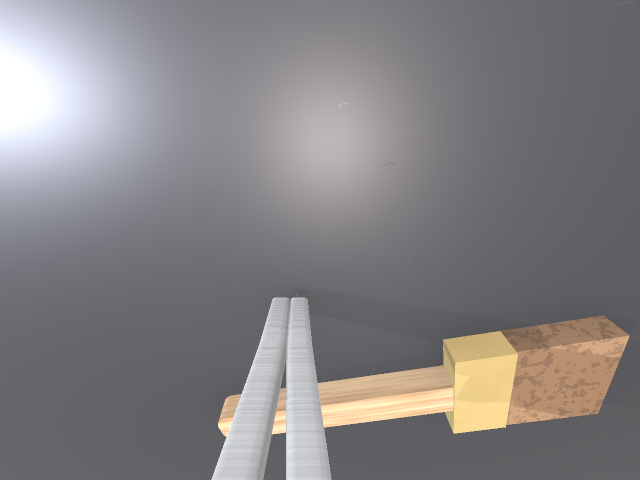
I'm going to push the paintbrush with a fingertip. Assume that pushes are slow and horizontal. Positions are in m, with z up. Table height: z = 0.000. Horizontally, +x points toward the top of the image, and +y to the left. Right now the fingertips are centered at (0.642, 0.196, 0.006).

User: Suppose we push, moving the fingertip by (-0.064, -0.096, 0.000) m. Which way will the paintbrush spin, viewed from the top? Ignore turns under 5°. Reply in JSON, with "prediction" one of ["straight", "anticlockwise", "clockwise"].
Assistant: {"prediction": "straight"}

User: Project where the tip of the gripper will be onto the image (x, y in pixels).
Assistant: (483, 402)

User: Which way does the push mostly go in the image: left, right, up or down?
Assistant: right
